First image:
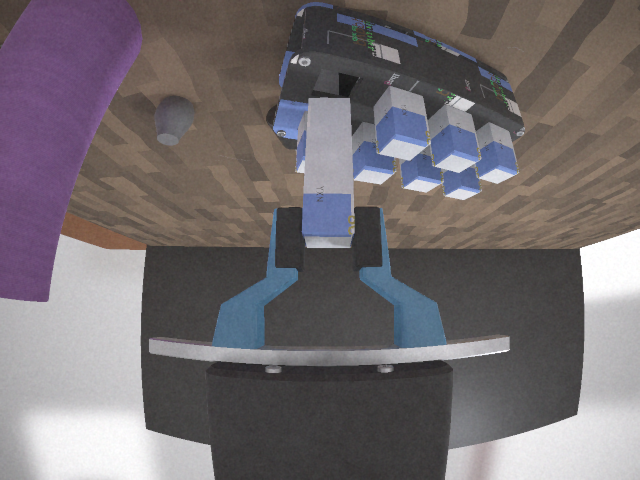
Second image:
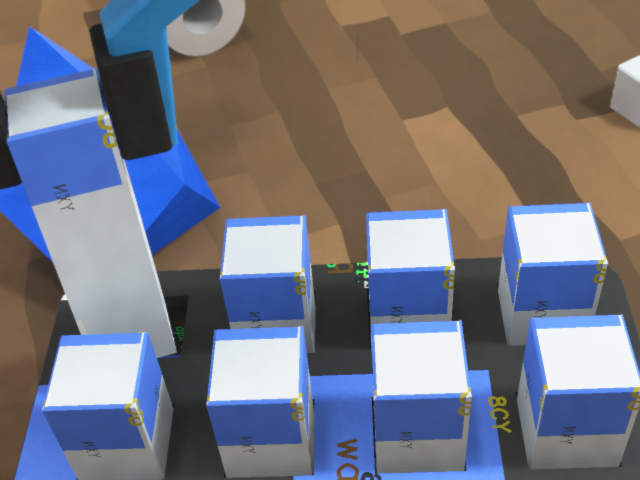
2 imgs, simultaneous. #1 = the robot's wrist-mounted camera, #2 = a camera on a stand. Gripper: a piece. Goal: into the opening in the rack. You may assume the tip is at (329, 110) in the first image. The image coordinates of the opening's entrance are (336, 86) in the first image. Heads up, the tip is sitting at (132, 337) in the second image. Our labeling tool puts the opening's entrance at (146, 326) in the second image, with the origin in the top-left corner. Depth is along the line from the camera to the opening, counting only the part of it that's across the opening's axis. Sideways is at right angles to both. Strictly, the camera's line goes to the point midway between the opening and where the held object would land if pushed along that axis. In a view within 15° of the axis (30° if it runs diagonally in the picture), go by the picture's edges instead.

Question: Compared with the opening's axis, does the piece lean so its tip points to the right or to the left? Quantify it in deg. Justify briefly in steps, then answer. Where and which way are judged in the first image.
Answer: Tip at (329, 110)
50 mm back along its center line: (328, 212)
If it were straight, that would be at (328, 216)
The difference has a component of 0.6 px to the right
At about 2.68 px/mm, that's 0.6 / 2.68 = 0.2 mm
Its rear end leans asin(0.2 / 50) = 0° that way
So: 0 degrees
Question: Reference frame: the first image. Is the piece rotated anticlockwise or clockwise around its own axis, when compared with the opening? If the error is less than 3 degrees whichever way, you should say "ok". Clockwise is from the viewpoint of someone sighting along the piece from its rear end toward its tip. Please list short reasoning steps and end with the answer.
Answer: Across its tip, its midline runs from (311, 110) to (347, 110)
Matched to the opening, that would run from (311, 106) to (346, 113)
So it's rolled about 17° anticlockwise
So: Anticlockwise
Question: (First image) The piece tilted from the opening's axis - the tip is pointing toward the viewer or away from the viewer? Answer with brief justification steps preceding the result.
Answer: Tip at (329, 110)
50 mm back along its center line: (328, 212)
If it were straight, that would be at (328, 216)
The difference has a component of 3.5 px toward the viewer
At about 0.81 px/mm, that's 3.5 / 0.81 = 4.3 mm
Its rear end leans asin(4.3 / 50) = 5° that way, so its tip points away from the viewer
So: Away
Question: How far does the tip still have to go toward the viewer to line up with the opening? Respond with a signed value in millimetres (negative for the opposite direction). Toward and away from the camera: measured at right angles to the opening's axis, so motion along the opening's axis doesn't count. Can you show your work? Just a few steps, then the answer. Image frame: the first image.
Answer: The first image: tip at (329, 110), opening at (336, 86)
The second image: tip at (132, 337), opening at (146, 326)
Let g be the gap along the axis, d the offset away from the first image's camera, and s the offset to the right in the first image
s ≈ -2.9 mm
In the first image it looks 10.7 mm out along the axis: 0.74 g + 0.67 d + 0.01 s = 10.7
In the second image it looks -1.1 mm out along the axis: 0.65 g - 0.76 d - 0.05 s = -1.1
Solving: g = 7.3 mm, d = 7.9 mm
So: 7.9
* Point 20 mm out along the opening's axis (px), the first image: (336, 122)
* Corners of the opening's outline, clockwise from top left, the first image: (321, 68), (363, 78), (348, 102), (310, 95)
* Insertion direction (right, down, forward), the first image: [0.01, -0.98, 0.21]
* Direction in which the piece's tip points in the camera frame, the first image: [0.01, -0.96, 0.29]
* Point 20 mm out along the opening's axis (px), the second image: (127, 269)
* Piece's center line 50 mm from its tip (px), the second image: (71, 153)
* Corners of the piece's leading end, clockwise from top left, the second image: (92, 321), (162, 302), (174, 353), (99, 373)
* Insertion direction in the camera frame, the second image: [0.07, 0.69, 0.72]
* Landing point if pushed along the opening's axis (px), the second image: (139, 356)
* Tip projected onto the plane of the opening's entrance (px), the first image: (329, 98)
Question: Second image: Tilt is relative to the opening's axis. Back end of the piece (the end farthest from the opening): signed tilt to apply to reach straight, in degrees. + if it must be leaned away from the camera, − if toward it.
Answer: -5°
